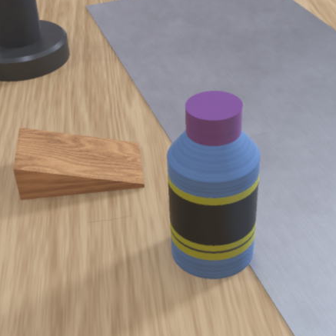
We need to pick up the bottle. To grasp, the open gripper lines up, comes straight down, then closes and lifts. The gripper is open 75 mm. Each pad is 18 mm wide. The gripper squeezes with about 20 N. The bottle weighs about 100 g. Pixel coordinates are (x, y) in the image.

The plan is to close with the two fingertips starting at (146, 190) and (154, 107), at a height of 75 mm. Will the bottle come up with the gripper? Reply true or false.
false
